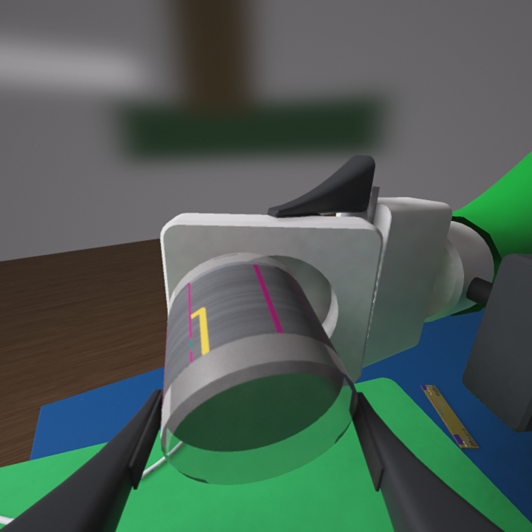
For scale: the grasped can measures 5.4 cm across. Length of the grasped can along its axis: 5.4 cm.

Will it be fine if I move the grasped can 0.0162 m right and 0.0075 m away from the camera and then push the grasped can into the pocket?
No. Tilt the grasped can's rear end 13.1 degrees left and 11.5 degrees towards the camera, pivoting on its leading end. Then make that move, and push it straight in.
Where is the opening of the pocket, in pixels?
(274, 315)
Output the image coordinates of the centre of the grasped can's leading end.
(237, 307)
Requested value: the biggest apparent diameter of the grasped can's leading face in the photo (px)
123 px
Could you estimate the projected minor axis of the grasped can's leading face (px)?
93 px
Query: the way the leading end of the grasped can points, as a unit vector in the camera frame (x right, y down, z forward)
[-0.23, -0.53, 0.82]
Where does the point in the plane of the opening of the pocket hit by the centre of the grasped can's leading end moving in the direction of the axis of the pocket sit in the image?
(238, 298)
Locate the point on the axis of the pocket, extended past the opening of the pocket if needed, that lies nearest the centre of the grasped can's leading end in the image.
(275, 324)
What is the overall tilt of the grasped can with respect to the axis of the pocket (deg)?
17.4 degrees
